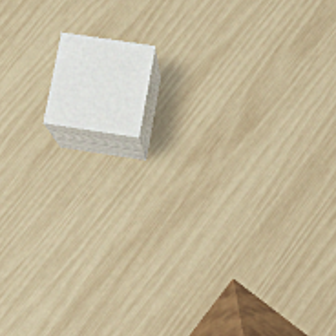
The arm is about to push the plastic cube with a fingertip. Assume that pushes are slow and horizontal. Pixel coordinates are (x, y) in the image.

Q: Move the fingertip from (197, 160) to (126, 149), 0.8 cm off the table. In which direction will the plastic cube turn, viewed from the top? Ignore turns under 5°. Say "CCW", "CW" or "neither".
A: CW
